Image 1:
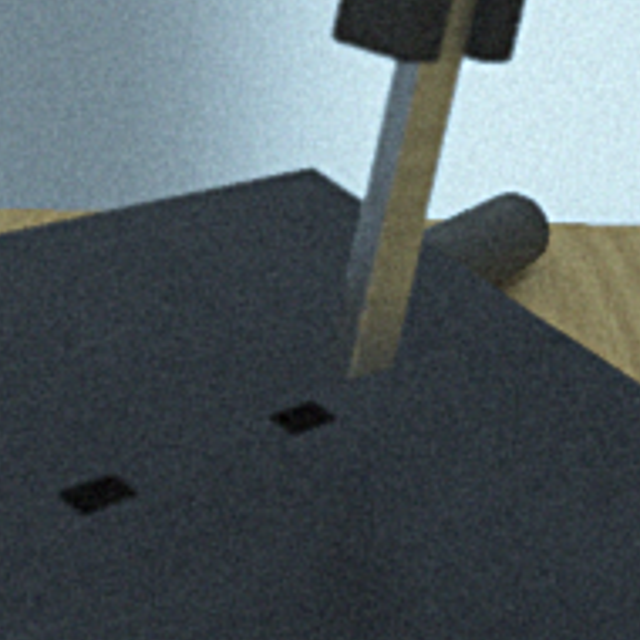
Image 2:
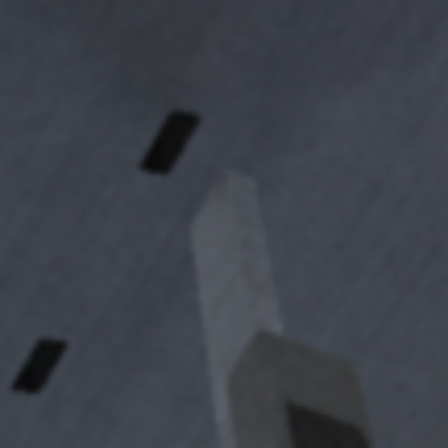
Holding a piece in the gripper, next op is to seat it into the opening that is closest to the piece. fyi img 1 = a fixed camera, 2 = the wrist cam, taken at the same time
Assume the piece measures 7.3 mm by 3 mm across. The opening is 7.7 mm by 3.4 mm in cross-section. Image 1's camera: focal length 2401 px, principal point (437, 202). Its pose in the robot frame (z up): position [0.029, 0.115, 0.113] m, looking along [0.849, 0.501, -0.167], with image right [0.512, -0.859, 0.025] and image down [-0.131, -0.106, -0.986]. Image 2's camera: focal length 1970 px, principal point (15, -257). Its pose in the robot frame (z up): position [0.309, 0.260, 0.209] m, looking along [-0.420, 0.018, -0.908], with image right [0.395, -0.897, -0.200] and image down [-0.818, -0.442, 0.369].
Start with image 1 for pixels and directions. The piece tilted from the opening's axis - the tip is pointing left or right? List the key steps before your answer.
Tip at (359, 367)
20 mm back along its center line: (407, 156)
If it were straight, that would be at (441, 178)
The difference has a component of 40.5 px left
At about 11.29 px/mm, that's 40.5 / 11.29 = 3.6 mm
Its rear end leans asin(3.6 / 20) = 10° that way, so its tip points right
Final answer: Right
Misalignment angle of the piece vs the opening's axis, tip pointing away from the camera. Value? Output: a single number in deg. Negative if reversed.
-10
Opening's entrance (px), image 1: (302, 417)
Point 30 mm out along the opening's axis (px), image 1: (424, 137)
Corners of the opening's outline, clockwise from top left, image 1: (265, 416), (312, 399), (339, 419), (293, 436)
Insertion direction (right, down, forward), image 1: [-0.38, 0.85, 0.36]
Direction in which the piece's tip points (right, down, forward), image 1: [-0.22, 0.96, 0.19]
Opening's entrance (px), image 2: (169, 143)
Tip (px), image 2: (222, 205)
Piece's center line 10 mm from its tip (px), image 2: (233, 275)
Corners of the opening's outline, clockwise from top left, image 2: (171, 108), (204, 115), (168, 176), (135, 170)
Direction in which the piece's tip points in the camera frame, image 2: [0.00, -0.38, 0.92]
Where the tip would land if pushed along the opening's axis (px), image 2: (199, 147)
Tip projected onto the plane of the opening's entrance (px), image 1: (329, 435)
